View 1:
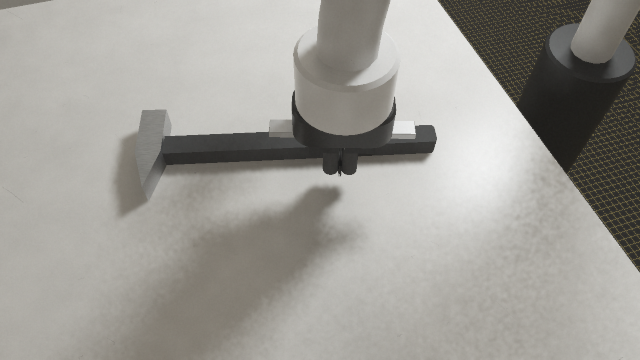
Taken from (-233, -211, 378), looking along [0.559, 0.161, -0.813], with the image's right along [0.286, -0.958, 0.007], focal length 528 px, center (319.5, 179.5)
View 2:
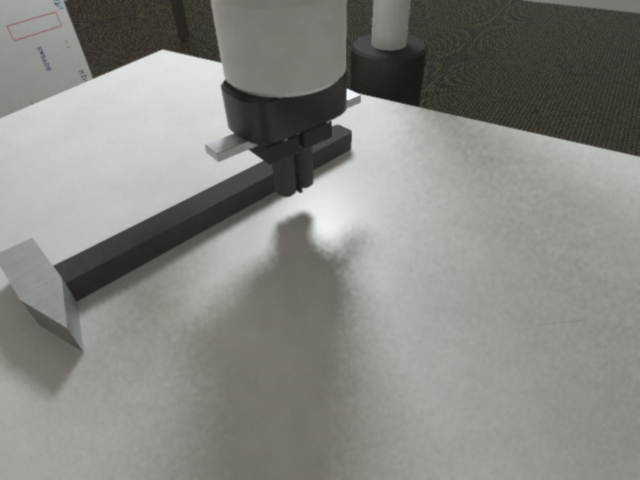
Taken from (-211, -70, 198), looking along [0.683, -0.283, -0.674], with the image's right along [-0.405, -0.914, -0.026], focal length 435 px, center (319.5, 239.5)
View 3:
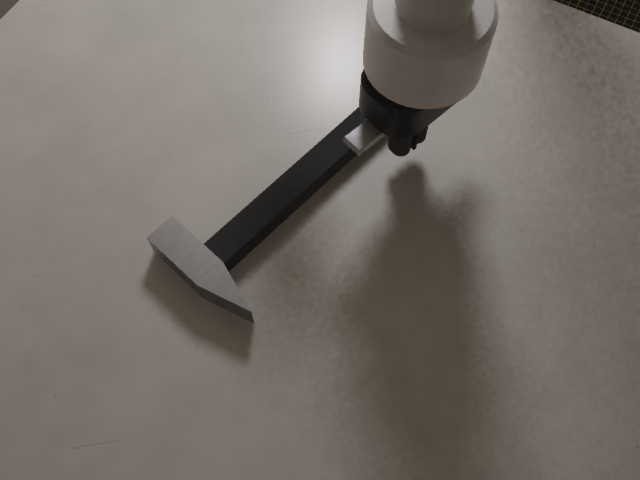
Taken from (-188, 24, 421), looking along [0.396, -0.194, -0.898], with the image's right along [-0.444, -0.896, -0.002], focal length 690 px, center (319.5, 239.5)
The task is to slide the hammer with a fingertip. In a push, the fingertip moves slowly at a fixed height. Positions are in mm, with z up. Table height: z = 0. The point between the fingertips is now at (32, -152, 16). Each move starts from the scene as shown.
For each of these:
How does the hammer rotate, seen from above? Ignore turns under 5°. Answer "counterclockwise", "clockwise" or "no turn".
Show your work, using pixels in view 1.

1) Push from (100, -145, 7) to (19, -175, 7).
Center of mass: (176, 146)
Path: (351, 118) to (361, 193)
Looking along the push, its line passes 160 mm left of the center of mass.
Pushing on the left turns it clockwise.
Answer: clockwise

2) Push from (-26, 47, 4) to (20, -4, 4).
Center of mass: (176, 146)
Path: (101, 174) to (178, 148)
Looking along the push, its line passes 2 mm left of the center of mass.
That leaves almost no lever to turn it.
Answer: no turn
